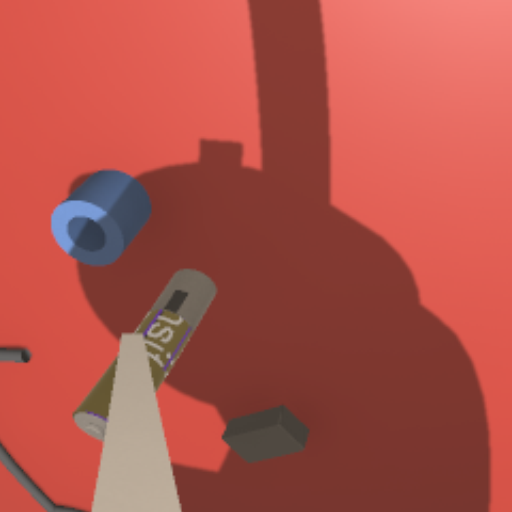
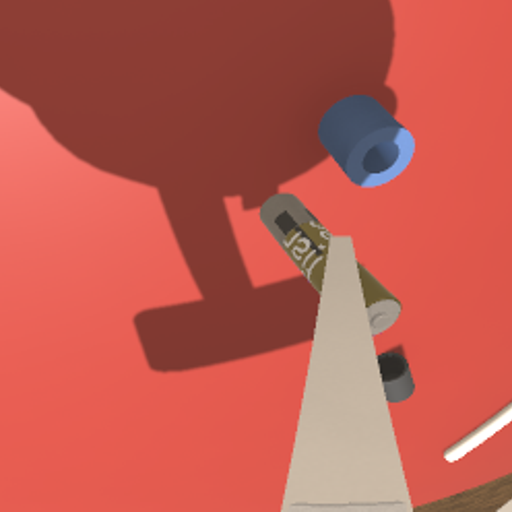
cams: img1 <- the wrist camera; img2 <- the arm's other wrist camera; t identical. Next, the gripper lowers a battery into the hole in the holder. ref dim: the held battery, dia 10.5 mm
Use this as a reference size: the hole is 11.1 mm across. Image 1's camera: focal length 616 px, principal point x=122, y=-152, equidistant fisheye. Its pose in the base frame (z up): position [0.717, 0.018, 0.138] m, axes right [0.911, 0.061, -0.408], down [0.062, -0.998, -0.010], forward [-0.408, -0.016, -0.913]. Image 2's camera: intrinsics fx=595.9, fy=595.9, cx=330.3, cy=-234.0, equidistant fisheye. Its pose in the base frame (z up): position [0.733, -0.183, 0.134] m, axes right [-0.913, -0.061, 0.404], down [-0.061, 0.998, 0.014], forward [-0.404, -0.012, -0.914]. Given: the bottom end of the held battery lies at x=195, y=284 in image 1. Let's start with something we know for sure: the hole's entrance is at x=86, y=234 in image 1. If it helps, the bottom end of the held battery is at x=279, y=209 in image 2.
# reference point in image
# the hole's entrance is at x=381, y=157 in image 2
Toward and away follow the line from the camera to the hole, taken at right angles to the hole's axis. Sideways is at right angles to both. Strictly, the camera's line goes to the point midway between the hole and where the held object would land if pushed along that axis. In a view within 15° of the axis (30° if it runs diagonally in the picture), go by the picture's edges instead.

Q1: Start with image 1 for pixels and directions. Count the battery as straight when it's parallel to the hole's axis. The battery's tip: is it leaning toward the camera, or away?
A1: toward
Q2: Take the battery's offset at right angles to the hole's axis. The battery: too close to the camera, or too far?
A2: Too close
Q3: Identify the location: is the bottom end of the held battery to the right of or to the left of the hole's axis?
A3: right
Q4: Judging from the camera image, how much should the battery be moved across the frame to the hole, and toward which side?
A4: 29 mm toward the left
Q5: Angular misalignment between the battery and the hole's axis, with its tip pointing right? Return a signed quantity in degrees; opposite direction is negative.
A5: 0
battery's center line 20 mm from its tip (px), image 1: x=156, y=344
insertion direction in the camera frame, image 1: [0.41, 0.01, 0.91]
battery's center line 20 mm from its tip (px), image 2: x=317, y=254
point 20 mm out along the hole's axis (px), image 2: x=420, y=199
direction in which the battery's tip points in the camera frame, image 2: [-0.47, 0.11, 0.88]
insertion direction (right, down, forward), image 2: [-0.40, -0.01, 0.91]
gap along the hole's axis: 9 mm
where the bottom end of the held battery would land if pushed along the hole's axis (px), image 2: x=266, y=187
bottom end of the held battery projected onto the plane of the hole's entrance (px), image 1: x=207, y=261
